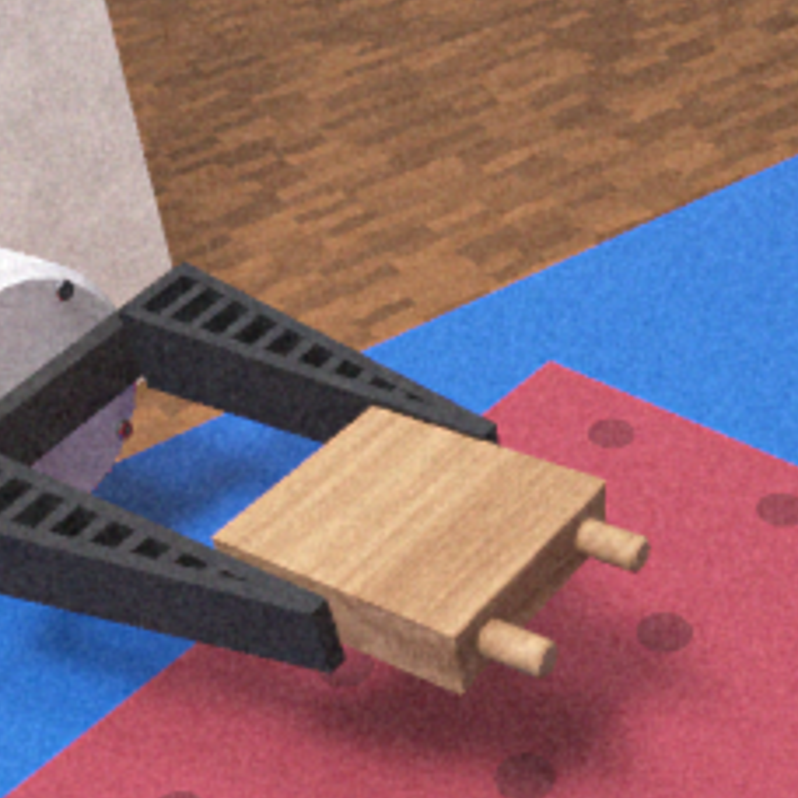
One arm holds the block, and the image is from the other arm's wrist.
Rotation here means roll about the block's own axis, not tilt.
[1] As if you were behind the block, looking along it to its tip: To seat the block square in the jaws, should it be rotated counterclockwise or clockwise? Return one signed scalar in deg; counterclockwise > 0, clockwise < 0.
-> -5

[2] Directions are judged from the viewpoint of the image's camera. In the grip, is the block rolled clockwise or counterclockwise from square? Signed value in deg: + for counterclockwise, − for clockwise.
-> -5

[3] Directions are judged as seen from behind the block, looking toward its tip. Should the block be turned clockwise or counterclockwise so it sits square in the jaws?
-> Clockwise
